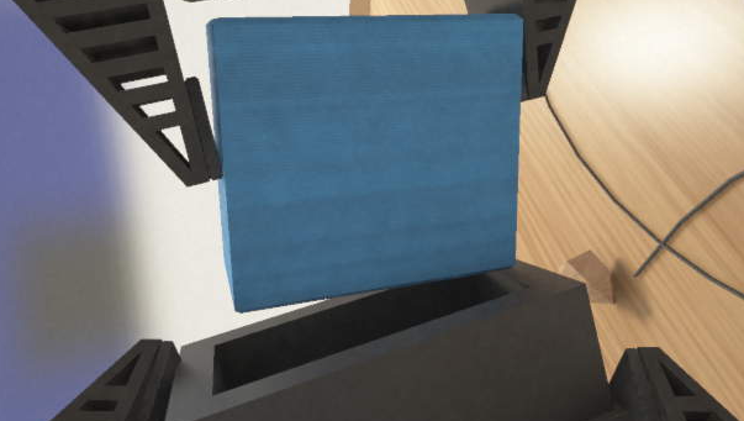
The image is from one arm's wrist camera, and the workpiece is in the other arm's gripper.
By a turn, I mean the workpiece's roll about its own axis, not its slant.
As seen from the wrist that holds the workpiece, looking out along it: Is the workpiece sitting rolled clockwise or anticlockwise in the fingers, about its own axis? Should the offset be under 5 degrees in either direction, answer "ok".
ok
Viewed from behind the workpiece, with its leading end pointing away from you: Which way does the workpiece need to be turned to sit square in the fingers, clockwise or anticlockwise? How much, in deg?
1.0 degrees anticlockwise
